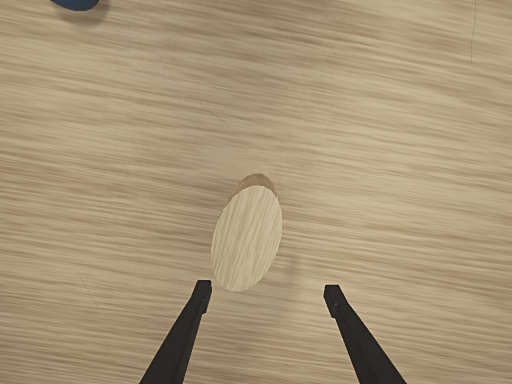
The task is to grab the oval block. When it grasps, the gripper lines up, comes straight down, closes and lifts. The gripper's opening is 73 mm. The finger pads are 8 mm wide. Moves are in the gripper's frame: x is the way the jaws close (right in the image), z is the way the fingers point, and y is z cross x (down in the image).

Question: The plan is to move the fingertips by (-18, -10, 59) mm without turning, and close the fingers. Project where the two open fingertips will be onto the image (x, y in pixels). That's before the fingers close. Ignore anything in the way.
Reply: (206, 229) and (285, 231)

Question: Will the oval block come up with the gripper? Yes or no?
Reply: Yes
